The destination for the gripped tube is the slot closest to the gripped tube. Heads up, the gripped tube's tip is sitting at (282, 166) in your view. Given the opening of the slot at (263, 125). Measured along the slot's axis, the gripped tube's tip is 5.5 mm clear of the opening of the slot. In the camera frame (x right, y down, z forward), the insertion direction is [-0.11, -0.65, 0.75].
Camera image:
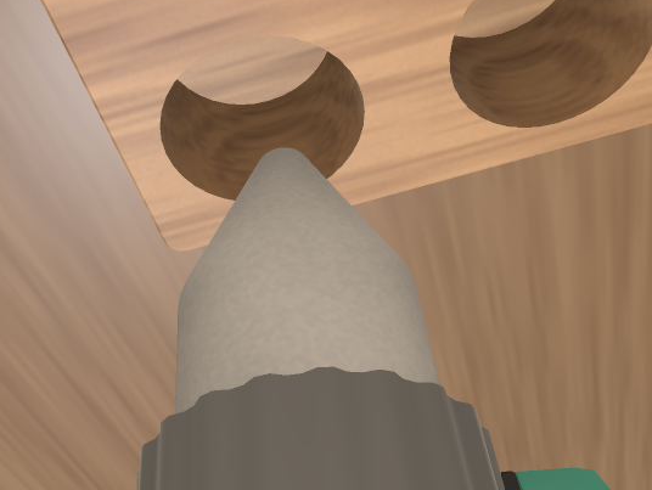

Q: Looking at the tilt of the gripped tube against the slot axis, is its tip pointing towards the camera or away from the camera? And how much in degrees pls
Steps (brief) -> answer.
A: If it were straight, the gripped tube would be seen about 40° from end-on
It's seen about 42° from end-on
Its rear end leans 42 - 40 = 2° away from the camera, so its tip points towards the camera
Answer: 2 degrees towards

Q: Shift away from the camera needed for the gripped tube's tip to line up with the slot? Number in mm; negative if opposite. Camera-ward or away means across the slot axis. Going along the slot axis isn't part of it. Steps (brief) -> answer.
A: Tip at (282, 166), slot at (263, 125)
Gap along the axis ≈ 5.5 mm
Pushed straight in, it lands at (277, 141)
Its miss has a component of 18.2 px away from the camera
Scale that way ≈ 5.79 px/mm
Offset = 18.2 / 5.79 = 3.1 mm
Answer: -3.1

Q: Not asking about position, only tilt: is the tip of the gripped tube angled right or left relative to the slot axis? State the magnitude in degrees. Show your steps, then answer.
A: Tip at (282, 166)
30 mm back along its center line: (302, 353)
If it were straight, that would be at (318, 346)
The difference has a component of 17.6 px left
At about 9.41 px/mm, that's 17.6 / 9.41 = 1.9 mm
Its rear end leans asin(1.9 / 30) = 4° that way, so its tip points right
Answer: 4 degrees right

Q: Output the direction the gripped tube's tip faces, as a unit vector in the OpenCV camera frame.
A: [-0.05, -0.68, 0.73]

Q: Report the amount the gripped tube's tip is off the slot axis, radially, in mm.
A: 3.5
